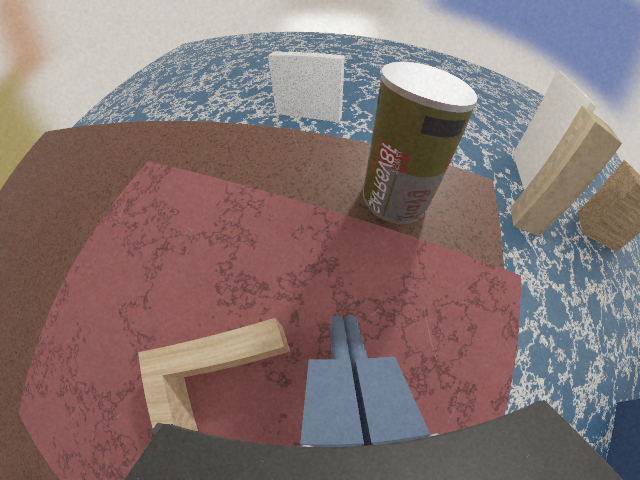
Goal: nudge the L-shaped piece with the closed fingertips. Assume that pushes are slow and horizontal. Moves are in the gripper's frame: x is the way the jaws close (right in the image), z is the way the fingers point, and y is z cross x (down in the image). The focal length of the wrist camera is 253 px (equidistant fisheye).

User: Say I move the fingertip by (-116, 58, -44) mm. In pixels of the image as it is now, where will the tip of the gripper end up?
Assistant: (172, 416)

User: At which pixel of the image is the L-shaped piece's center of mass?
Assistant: (198, 370)

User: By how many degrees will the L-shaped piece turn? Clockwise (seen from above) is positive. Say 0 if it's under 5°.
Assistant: 32
